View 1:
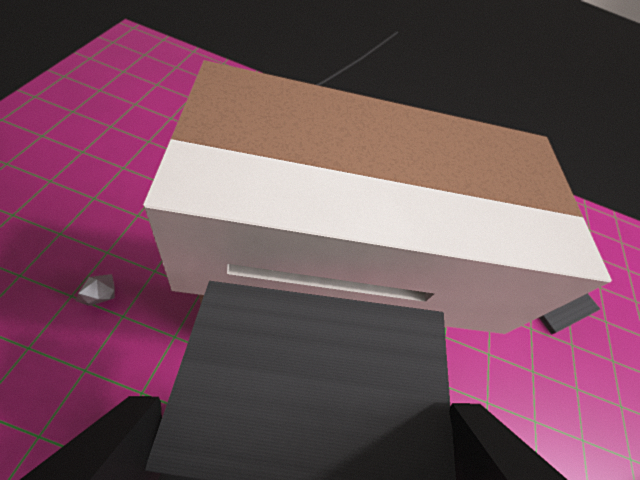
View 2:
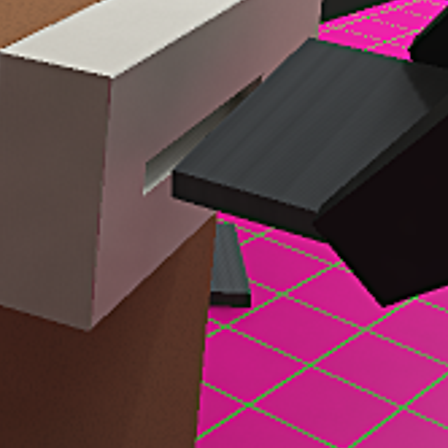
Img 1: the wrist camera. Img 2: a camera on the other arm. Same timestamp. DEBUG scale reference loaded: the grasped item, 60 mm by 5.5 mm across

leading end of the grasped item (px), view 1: (324, 300)
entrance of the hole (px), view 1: (333, 284)
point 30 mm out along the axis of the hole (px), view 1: (329, 394)
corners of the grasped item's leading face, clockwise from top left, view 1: (209, 280), (443, 311), (436, 319), (213, 289)
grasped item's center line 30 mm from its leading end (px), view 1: (307, 429)
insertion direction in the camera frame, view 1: [0.05, -0.83, 0.55]
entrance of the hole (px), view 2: (208, 129)
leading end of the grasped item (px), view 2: (245, 109)
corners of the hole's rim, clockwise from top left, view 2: (145, 162), (262, 73), (259, 101), (142, 196)
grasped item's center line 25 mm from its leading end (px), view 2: (368, 142)
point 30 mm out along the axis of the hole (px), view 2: (355, 163)
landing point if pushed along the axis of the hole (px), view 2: (204, 100)
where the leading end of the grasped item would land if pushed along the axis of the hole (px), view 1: (325, 271)
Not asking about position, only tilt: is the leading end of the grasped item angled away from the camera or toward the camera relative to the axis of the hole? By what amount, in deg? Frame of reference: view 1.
away, 1°
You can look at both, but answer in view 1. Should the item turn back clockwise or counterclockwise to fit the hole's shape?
clockwise
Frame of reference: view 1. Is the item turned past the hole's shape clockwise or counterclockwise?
counterclockwise
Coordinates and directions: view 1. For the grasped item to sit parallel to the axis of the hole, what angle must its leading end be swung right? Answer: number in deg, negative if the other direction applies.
-4
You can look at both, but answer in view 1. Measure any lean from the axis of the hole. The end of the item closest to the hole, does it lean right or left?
It leans right.
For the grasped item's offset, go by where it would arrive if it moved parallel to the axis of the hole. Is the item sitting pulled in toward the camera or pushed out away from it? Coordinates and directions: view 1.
Pulled in toward the camera, 7.6 mm.
